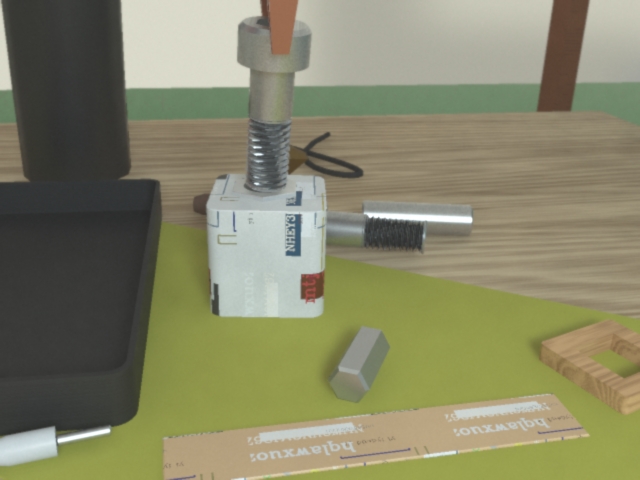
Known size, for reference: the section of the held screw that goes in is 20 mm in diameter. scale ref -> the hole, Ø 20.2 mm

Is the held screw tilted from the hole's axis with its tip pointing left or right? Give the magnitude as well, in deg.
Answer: 3 degrees left

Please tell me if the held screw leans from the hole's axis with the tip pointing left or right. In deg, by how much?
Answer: 3 degrees left

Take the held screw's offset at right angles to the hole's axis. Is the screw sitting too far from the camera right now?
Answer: No

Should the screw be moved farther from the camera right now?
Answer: Yes

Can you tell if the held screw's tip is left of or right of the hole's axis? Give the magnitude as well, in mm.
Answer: 0.6 mm right

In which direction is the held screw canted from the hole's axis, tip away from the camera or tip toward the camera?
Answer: away

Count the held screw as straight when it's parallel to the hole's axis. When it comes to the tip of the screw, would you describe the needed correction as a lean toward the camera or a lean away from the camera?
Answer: Toward
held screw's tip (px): [266, 183]
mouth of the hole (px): [264, 185]
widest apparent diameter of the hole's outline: 42 px
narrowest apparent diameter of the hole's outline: 13 px
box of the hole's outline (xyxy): [243, 179, 285, 192]
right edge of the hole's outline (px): [286, 185]
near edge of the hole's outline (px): [264, 192]
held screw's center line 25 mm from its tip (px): [269, 133]
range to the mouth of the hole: 33.5 cm
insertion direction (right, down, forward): [-0.03, 0.92, 0.39]
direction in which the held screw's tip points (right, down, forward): [-0.09, 0.87, 0.48]
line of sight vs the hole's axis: 71 degrees
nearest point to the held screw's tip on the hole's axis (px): [264, 179]
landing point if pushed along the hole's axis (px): [266, 190]
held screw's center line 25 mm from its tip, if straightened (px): [266, 131]
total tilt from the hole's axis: 7 degrees
